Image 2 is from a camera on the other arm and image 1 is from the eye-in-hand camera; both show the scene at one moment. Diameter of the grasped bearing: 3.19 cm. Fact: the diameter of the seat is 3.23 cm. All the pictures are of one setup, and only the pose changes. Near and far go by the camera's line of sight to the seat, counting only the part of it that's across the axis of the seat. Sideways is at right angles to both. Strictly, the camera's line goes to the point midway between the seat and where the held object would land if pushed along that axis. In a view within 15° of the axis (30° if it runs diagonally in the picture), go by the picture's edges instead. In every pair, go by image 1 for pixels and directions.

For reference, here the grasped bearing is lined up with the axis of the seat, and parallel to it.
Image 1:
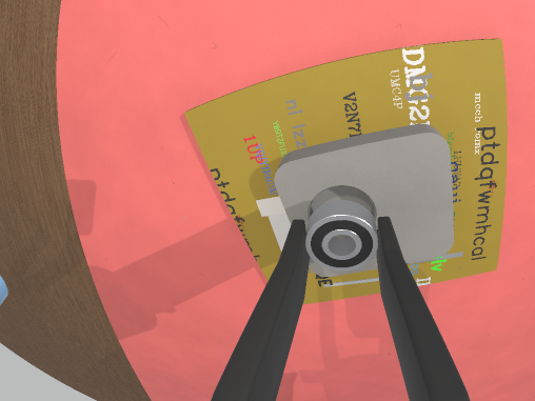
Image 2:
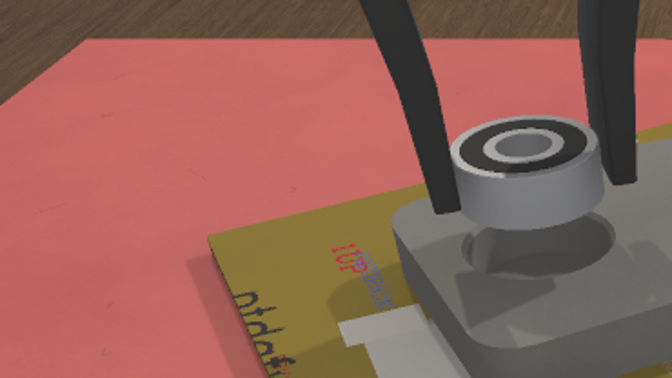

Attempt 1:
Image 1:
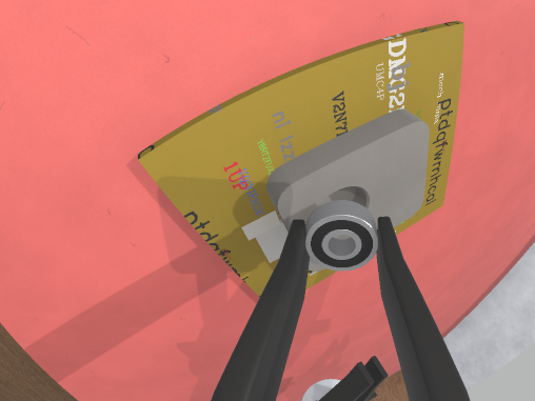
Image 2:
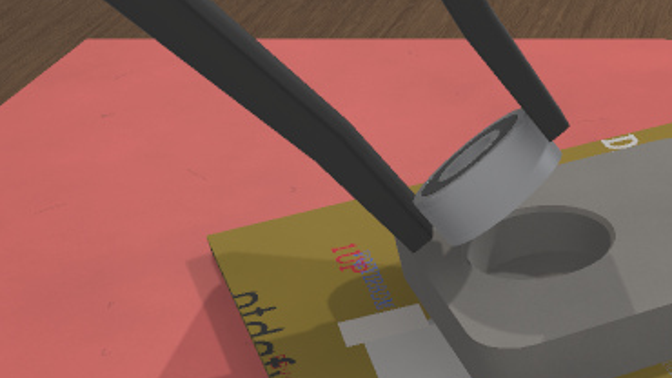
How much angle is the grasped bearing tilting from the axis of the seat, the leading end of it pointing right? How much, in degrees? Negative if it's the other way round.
21

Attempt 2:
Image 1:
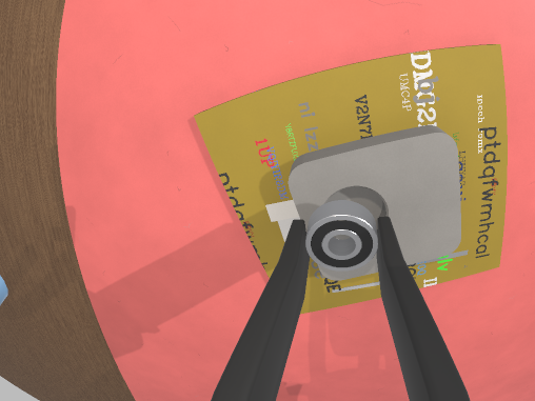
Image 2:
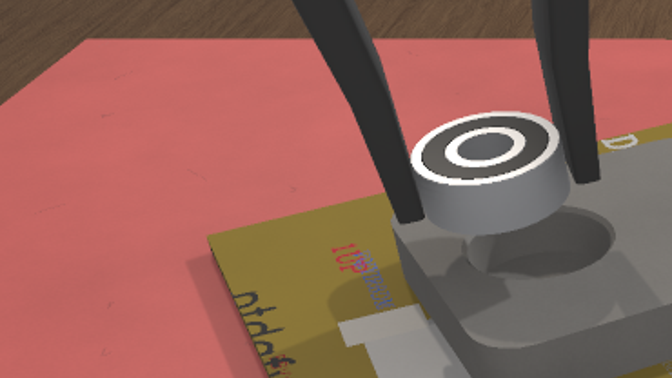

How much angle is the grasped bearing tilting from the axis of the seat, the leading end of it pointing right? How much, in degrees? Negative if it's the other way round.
4
